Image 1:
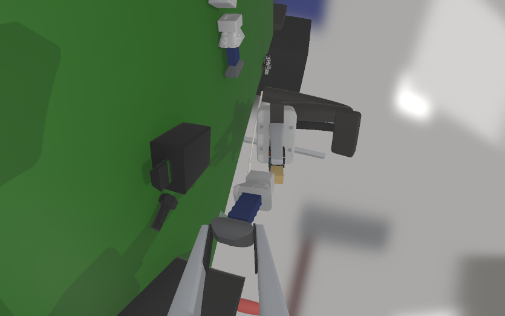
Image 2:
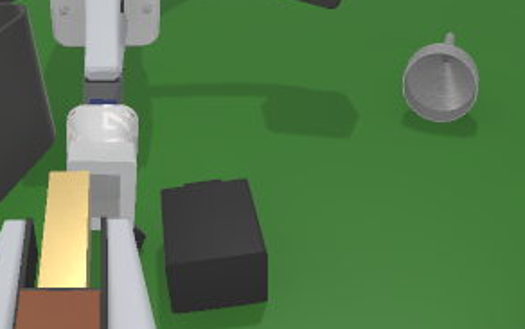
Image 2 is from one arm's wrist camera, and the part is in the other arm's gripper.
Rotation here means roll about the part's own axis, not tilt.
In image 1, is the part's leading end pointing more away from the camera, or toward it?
Away
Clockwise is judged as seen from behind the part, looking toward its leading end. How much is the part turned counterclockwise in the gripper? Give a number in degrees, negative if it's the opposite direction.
3
